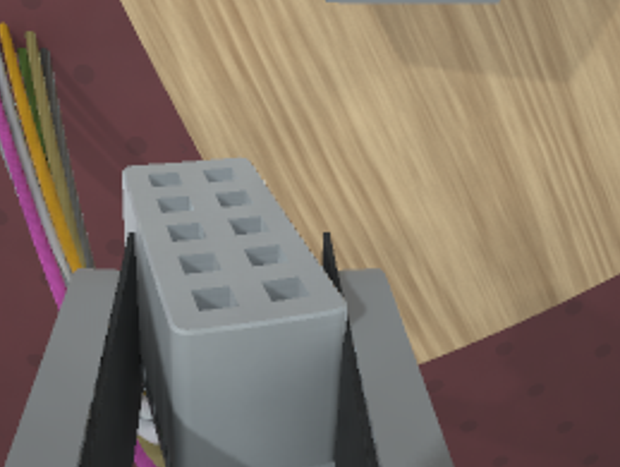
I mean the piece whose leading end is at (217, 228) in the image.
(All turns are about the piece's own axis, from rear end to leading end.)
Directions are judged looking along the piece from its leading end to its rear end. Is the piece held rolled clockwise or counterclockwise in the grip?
Counterclockwise
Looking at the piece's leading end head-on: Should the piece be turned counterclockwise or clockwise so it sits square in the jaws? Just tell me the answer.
Clockwise
